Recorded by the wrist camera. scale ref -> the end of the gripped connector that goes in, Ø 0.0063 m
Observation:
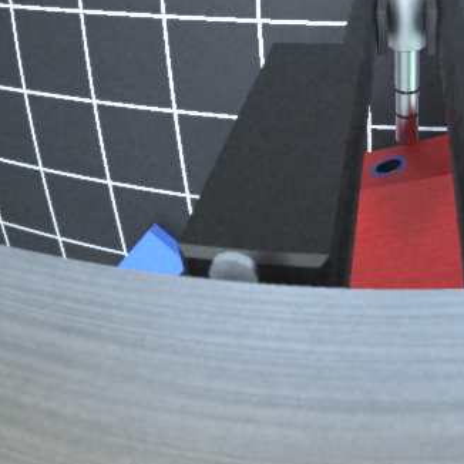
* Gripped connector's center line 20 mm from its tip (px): (407, 78)
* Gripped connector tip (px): (407, 141)
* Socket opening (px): (388, 166)
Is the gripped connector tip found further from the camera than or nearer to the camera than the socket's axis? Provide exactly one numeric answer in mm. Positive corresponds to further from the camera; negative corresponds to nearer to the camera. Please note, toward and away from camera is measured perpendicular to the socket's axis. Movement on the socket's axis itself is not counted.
10.0
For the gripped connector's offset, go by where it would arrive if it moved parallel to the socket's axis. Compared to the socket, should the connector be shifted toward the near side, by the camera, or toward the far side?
Toward the near side, 10.0 mm.
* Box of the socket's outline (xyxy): [375, 159, 401, 173]
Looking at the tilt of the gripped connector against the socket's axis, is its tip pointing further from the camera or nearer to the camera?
Further
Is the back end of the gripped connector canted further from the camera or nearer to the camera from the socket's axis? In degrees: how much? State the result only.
Nearer, 9.9°
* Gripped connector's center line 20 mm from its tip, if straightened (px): (384, 77)
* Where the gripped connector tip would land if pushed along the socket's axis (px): (408, 143)
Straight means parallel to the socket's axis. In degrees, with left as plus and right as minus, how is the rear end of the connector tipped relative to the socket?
-16.2°
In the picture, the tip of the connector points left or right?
left
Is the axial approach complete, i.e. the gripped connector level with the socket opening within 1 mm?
Yes
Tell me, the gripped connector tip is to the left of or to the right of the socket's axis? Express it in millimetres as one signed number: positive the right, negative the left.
7.1
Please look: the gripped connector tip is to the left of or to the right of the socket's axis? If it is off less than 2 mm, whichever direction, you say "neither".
Right
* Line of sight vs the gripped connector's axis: 58.5°
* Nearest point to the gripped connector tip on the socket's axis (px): (387, 163)
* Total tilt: 18.9°
